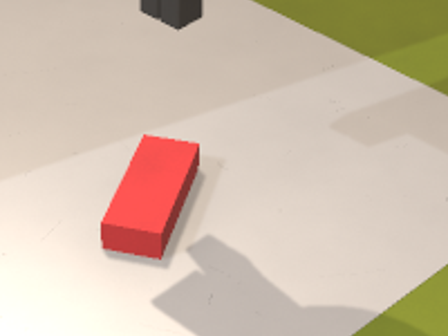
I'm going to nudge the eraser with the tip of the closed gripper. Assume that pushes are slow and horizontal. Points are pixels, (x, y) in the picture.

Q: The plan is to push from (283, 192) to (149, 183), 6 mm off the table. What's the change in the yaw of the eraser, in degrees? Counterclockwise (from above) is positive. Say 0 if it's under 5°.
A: 38

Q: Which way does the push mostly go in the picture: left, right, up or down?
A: left
